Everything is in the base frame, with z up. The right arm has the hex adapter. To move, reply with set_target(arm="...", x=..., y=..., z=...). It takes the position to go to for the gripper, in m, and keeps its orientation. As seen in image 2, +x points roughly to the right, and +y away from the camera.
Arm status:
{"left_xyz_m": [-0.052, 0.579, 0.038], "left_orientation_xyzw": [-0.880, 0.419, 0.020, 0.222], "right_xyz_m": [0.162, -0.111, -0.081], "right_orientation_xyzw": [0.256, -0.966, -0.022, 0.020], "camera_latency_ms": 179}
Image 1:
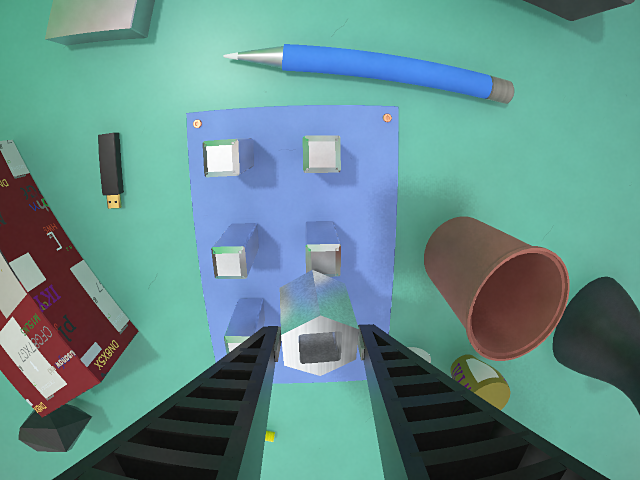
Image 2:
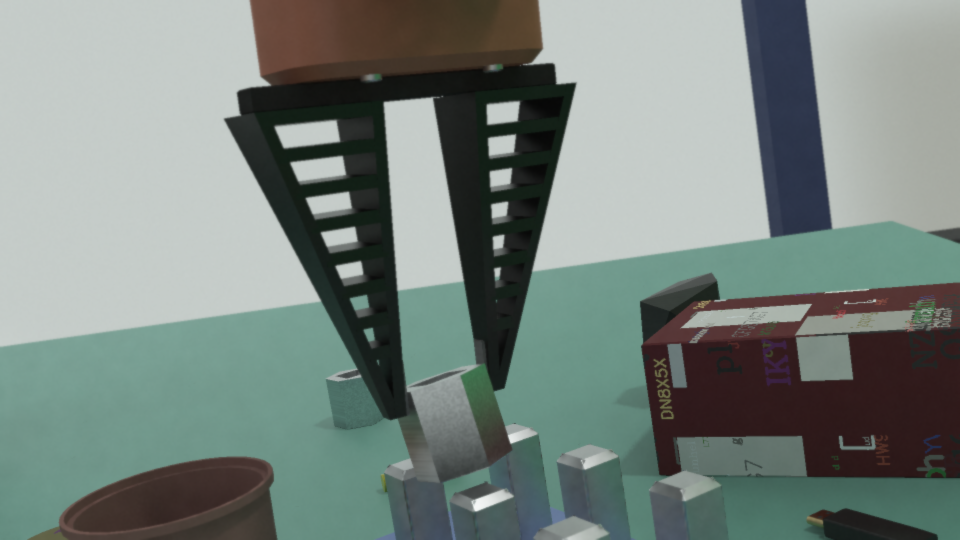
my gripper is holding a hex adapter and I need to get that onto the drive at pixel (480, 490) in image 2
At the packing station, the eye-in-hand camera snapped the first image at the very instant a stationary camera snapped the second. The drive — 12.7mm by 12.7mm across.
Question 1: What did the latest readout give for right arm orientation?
[0.256, -0.966, -0.022, 0.020]
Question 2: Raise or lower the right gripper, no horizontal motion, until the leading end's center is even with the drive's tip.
set_target(arm="right", x=0.162, y=-0.111, z=-0.083)
